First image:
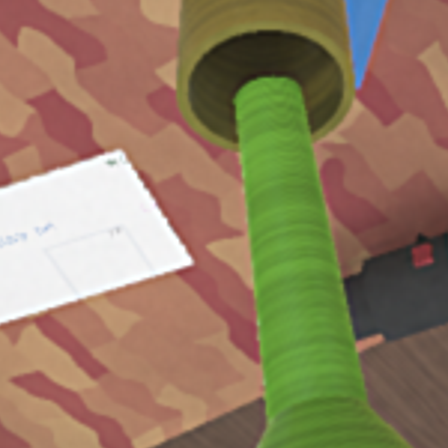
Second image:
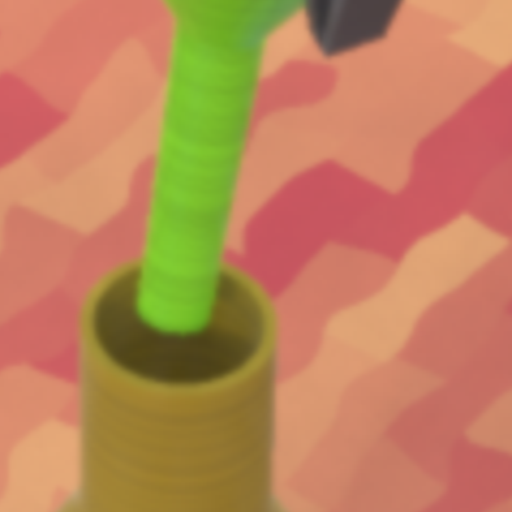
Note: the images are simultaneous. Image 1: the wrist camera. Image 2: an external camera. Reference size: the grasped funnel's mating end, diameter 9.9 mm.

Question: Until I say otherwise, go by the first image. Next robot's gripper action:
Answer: Swing the grasped funnel's back end 6 degrees left and 10 degrees toward the camera, pivoting on its tip. Then push it straight in.
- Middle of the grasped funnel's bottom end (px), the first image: [268, 97]
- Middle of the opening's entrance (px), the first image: [266, 90]
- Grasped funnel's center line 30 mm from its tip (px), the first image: [307, 346]
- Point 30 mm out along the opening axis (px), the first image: [274, 305]
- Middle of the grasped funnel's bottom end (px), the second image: [173, 310]
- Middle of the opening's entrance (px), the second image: [178, 322]
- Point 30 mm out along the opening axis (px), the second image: [181, 118]
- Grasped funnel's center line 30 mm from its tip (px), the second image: [212, 79]
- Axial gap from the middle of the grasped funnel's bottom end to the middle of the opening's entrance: 1.8 mm
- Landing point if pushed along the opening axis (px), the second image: [173, 322]
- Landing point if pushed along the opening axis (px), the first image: [267, 86]
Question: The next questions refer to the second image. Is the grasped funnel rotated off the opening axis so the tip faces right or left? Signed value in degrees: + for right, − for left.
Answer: -7
